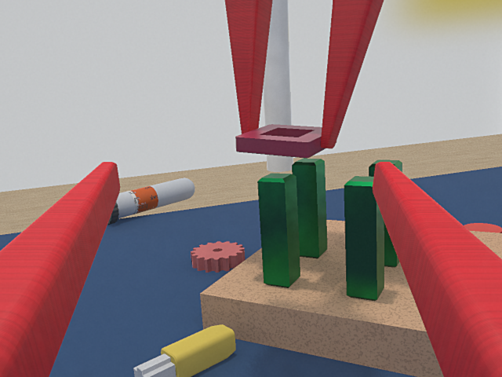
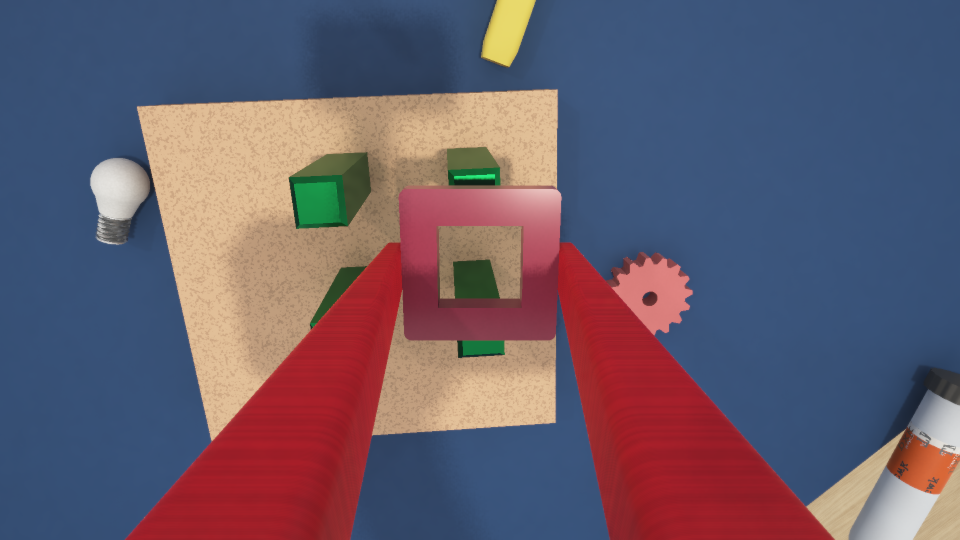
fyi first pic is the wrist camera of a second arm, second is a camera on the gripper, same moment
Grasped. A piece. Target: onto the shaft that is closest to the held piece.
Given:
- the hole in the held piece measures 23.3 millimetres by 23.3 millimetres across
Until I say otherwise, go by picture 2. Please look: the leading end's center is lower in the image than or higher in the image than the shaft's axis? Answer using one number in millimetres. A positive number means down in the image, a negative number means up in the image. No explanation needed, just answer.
16.2
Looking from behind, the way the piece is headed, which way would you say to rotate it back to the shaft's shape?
Counterclockwise.
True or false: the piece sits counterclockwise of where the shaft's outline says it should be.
False.
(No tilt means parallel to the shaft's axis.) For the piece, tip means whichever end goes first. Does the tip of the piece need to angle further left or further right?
Further left
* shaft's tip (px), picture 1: (276, 175)
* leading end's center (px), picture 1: (287, 147)
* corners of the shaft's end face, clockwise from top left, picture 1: (261, 177), (271, 173), (291, 173), (282, 178)
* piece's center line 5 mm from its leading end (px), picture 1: (287, 138)
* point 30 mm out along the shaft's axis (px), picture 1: (273, 118)
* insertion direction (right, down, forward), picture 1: [0.06, 0.97, 0.22]
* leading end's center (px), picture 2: (480, 260)
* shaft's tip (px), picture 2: (475, 195)
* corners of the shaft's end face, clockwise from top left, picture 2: (453, 176), (494, 174), (496, 214), (455, 216)
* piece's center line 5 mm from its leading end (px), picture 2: (480, 264)
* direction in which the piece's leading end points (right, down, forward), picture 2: [0.00, -0.27, 0.96]
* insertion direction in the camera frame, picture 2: [-0.06, -0.32, 0.95]
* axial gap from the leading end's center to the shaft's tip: 12.8 mm
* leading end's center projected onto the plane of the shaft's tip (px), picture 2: (477, 247)
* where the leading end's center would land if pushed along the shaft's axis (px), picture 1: (288, 169)
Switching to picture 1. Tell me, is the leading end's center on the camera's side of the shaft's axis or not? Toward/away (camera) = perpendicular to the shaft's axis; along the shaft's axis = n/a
no
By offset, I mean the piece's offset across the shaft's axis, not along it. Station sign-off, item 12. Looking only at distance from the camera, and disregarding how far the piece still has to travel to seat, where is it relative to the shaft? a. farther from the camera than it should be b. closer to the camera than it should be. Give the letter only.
a
